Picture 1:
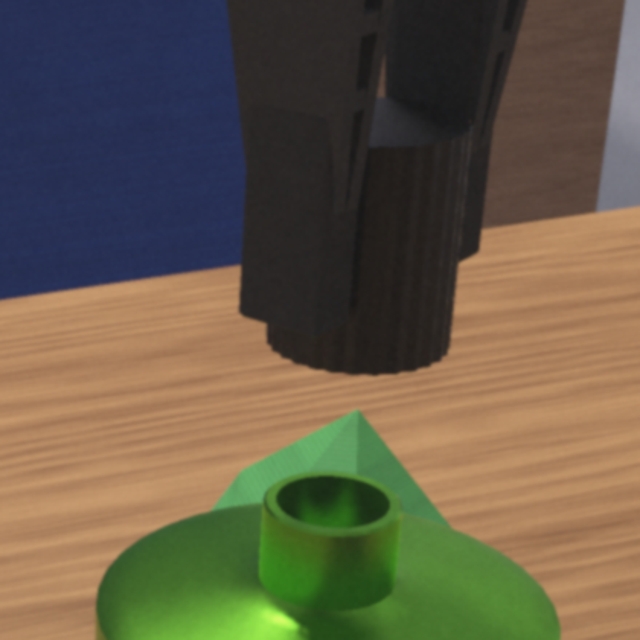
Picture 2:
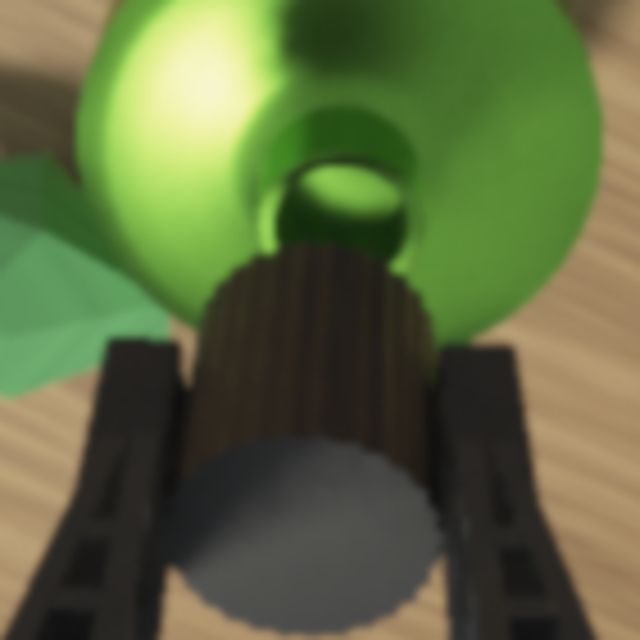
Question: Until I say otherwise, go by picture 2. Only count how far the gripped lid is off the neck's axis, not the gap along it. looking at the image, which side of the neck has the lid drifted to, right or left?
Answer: left
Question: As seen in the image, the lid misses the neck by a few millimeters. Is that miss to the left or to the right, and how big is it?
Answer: To the left, 2.2 mm
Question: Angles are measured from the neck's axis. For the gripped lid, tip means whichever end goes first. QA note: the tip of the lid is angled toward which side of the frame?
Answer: Right
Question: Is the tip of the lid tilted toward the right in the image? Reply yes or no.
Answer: yes
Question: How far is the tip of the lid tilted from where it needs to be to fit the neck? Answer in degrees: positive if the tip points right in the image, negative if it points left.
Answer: +1.7°
